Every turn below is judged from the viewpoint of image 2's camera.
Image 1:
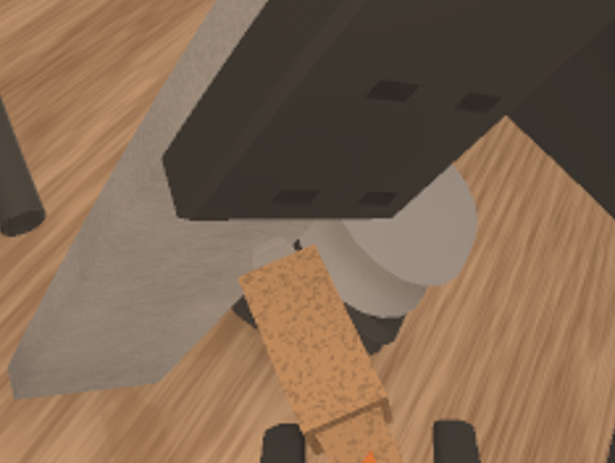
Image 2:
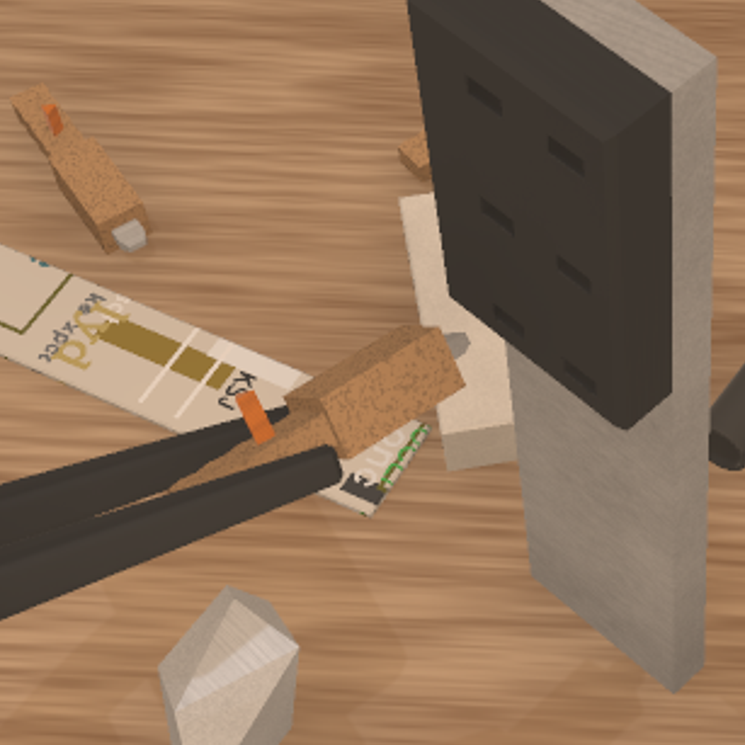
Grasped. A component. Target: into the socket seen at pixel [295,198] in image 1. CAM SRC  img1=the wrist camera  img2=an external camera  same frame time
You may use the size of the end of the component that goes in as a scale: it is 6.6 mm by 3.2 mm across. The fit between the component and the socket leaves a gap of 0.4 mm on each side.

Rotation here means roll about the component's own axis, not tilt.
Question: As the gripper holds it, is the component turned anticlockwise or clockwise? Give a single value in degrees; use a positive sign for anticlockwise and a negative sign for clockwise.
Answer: 5.4

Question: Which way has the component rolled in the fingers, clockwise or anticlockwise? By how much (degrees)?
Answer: anticlockwise, 5.4°
